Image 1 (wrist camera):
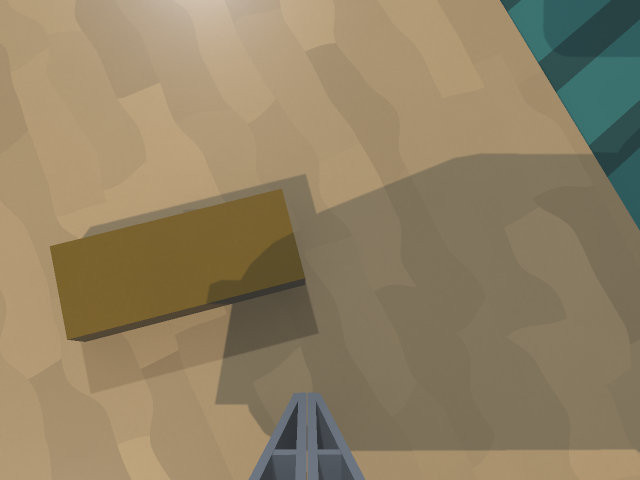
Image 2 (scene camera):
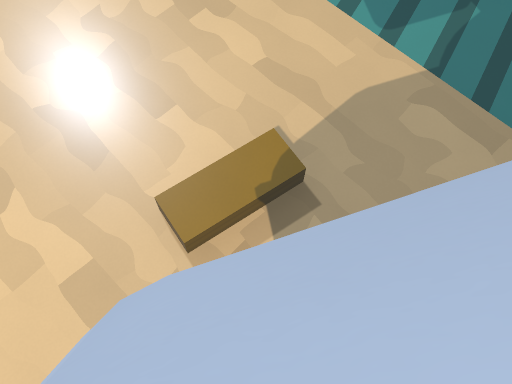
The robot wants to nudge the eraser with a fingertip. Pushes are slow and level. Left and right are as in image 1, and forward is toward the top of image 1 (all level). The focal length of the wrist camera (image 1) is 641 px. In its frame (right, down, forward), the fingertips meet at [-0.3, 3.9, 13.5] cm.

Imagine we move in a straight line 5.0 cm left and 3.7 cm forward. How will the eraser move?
It slides, and turns clockwise by about 40° (seen from above).

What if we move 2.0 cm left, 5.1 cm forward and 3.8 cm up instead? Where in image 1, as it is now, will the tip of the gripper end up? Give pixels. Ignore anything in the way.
[187, 128]
